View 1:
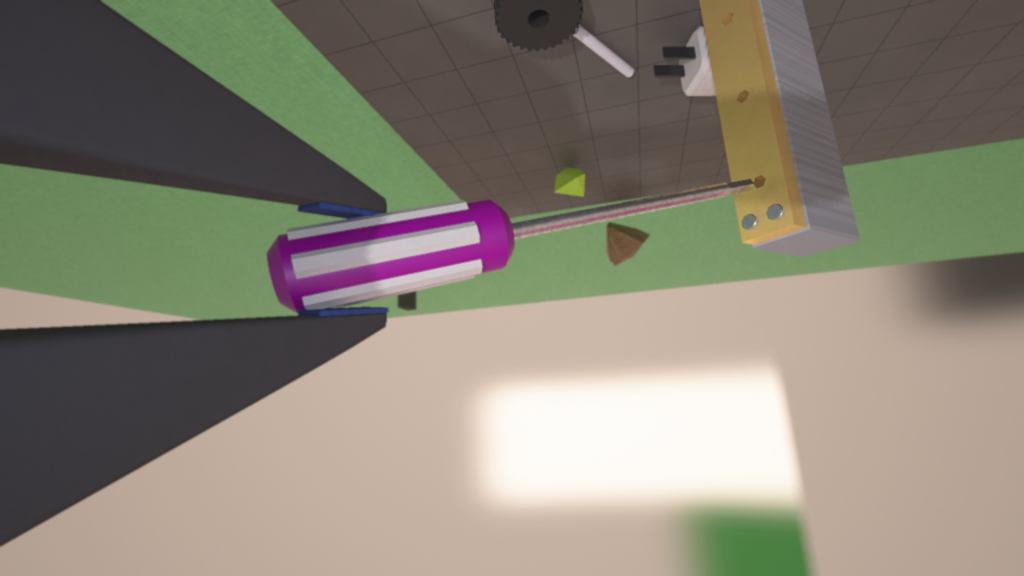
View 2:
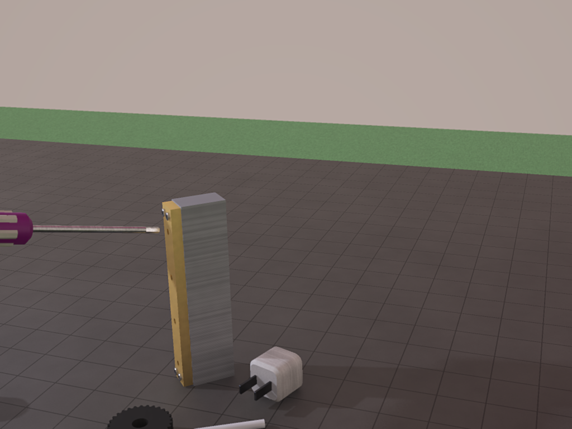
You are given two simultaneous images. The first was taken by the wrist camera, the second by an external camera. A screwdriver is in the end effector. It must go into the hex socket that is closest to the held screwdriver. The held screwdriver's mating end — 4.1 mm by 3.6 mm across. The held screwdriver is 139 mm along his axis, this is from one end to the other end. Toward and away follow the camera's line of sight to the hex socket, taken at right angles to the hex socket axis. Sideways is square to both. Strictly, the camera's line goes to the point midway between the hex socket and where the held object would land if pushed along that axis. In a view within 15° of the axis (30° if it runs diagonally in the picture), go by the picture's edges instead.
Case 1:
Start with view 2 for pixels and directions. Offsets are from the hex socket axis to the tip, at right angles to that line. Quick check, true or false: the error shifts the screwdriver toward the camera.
True
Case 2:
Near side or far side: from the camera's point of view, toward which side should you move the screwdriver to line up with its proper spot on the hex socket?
Far side
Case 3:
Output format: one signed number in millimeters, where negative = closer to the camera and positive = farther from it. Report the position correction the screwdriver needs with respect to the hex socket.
0.7
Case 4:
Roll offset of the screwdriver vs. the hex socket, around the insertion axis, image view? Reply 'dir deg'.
cw 13
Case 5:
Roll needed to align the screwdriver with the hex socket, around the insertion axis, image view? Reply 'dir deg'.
ccw 13
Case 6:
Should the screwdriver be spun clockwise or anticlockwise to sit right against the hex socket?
anticlockwise
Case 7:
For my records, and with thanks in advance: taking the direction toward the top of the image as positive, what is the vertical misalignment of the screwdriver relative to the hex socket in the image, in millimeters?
+2.2 mm
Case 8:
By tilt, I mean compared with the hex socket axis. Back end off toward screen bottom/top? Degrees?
Toward screen top, 9°
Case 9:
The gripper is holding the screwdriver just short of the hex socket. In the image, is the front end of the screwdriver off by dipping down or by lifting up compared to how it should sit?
down
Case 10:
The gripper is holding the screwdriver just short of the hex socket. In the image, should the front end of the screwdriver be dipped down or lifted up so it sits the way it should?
up
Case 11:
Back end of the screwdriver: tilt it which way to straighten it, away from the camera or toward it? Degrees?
Away from the camera, 17°
